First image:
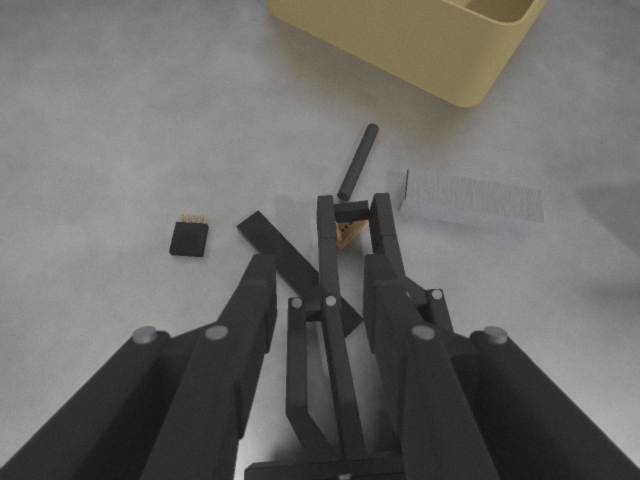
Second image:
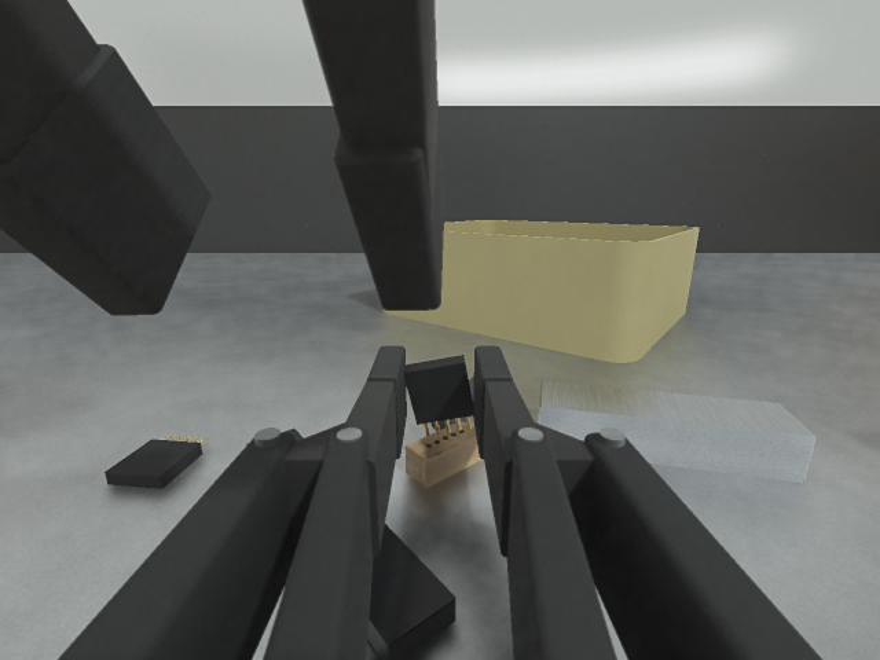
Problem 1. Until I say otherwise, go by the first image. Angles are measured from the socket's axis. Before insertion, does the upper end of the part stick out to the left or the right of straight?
left
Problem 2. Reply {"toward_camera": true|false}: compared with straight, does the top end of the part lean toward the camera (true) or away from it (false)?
{"toward_camera": true}
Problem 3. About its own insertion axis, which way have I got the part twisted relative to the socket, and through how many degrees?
Clockwise, through 40.6 degrees.
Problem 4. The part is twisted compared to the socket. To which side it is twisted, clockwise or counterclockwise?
Clockwise
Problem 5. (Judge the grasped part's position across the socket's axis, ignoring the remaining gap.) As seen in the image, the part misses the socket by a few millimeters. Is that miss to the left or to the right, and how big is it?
To the right, 1.2 mm
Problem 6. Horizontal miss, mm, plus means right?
1.2 mm
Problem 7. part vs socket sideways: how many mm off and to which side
1.2 mm, right
